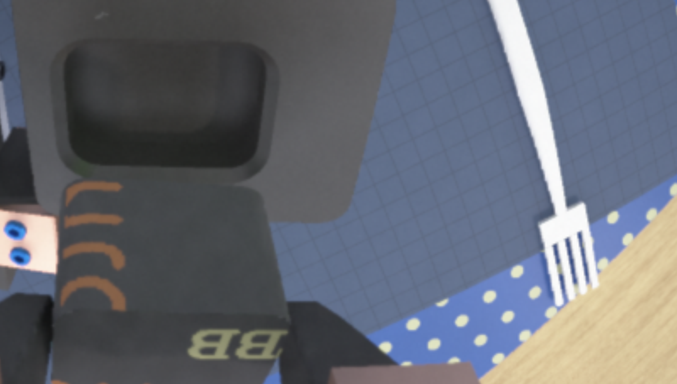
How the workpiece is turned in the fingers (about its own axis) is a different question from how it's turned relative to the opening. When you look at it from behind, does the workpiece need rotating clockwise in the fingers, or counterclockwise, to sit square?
counterclockwise

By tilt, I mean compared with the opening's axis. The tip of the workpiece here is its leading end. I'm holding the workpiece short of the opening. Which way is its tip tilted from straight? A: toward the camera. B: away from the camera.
A

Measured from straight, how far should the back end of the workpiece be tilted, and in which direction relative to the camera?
3°, toward the camera

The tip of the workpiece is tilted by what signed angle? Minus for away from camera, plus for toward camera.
+3°

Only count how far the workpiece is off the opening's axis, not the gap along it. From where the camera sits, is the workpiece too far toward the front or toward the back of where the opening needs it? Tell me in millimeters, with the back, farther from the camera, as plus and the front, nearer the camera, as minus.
+13.8 mm

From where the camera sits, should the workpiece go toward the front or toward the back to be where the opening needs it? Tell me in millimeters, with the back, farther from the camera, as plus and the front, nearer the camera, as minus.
-13.8 mm

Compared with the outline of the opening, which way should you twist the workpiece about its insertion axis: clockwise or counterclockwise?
Twist it counterclockwise.

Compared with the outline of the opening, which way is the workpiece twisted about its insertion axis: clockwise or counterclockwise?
It's twisted clockwise.

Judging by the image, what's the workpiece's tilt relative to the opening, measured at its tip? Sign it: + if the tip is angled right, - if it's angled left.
-5°

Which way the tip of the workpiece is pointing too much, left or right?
It points too much to the left.
